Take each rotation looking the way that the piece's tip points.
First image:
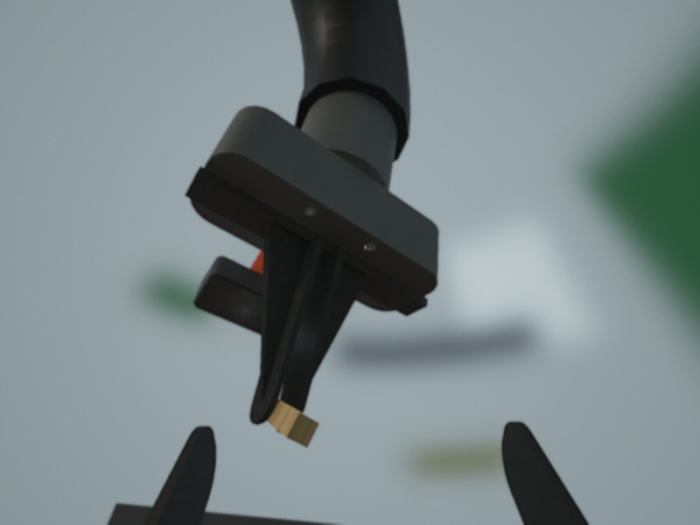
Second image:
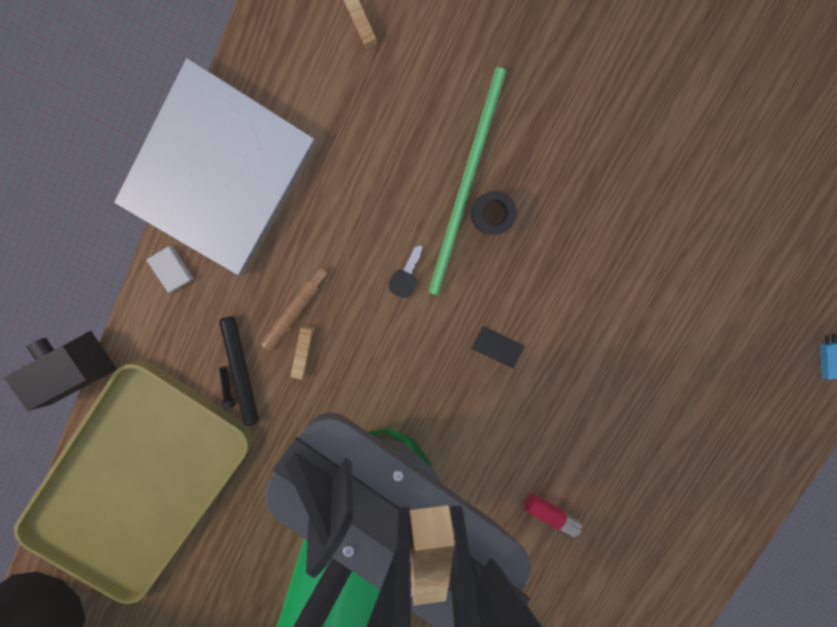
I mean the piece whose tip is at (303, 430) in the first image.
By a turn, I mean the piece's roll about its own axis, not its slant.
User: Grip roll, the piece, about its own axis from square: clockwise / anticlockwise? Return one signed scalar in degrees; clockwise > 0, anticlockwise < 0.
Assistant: -6.7
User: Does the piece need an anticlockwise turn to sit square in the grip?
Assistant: No
